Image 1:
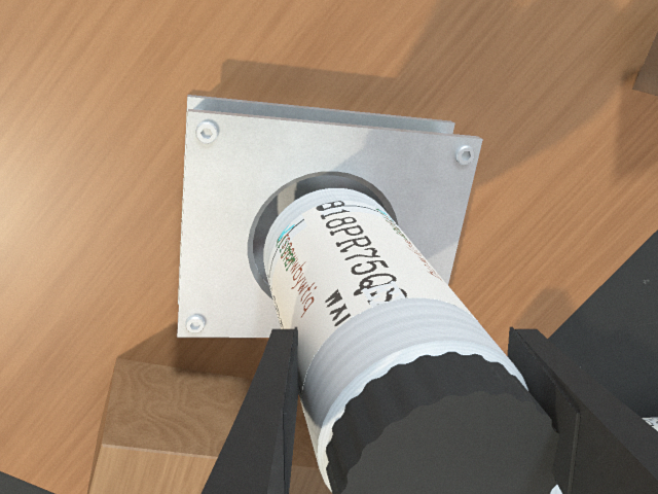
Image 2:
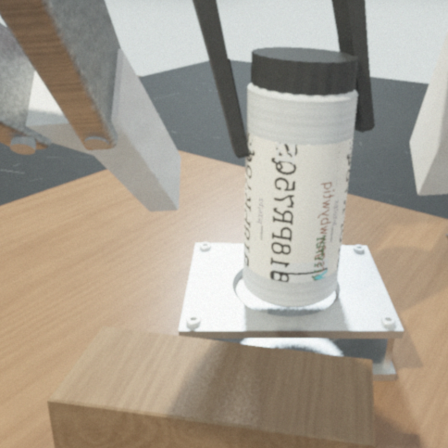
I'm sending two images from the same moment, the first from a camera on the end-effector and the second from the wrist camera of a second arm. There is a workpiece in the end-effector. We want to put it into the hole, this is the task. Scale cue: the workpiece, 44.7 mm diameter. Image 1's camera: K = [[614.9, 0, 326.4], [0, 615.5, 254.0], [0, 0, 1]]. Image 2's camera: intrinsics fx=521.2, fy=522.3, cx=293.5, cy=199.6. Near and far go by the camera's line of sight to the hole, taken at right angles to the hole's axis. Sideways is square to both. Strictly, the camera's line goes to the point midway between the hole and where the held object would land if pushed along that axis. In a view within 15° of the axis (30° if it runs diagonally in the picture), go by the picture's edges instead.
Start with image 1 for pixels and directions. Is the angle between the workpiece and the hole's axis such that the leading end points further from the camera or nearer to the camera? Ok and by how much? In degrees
0 deg
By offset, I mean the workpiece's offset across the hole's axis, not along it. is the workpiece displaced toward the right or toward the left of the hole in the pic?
toward the right
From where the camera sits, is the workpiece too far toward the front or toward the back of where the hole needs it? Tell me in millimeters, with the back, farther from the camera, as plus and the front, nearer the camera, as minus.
+1.5 mm
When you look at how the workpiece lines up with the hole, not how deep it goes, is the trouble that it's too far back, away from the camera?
Yes
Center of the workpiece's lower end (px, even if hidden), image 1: (329, 250)
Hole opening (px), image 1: (325, 246)
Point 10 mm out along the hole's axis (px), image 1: (331, 258)
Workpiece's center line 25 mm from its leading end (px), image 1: (347, 284)
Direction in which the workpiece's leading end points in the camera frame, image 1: [-0.21, -0.41, 0.89]
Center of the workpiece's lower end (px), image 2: (289, 282)
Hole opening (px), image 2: (286, 284)
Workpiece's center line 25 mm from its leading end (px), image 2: (293, 235)
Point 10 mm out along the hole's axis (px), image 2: (287, 266)
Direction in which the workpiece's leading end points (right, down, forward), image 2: [-0.06, 0.92, 0.39]
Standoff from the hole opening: 1.5 mm
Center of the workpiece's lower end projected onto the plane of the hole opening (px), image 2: (289, 285)
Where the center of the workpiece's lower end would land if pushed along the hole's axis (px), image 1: (329, 248)
